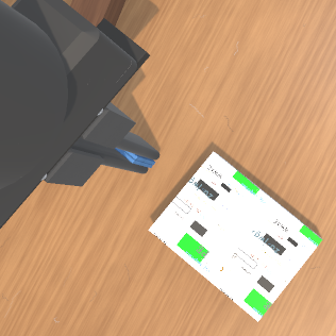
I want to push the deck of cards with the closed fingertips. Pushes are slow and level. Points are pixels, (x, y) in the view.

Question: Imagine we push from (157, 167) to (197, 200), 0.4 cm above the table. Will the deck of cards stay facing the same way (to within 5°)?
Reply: Yes.
